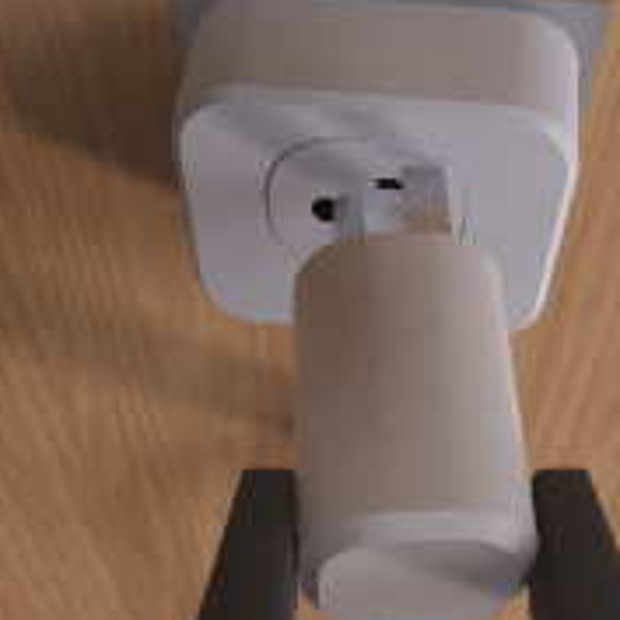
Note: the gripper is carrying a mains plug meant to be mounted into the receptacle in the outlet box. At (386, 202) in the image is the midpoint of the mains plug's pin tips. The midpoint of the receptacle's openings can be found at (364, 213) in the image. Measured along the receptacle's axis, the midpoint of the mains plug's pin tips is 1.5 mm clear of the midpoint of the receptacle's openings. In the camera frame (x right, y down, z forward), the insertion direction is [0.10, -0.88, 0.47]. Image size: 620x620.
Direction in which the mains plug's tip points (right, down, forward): [-0.04, -0.86, 0.50]
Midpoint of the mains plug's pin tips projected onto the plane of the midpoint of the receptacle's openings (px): (387, 195)
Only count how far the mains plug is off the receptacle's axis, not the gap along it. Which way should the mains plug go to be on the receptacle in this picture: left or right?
left
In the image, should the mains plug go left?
Yes
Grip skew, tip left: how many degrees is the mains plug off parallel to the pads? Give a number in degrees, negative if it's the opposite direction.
2
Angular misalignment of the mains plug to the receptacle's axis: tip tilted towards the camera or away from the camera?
Away
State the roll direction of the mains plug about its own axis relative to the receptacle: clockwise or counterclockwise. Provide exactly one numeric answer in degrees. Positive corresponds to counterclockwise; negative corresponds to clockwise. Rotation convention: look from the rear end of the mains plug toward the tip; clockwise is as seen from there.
1
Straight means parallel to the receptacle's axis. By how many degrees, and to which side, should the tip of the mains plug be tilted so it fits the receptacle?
8° to the right
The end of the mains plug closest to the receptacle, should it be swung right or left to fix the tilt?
It should be swung right.
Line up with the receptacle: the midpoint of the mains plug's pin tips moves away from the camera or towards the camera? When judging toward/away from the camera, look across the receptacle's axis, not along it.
Away
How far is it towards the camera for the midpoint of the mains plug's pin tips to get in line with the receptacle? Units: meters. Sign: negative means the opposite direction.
-0.0043
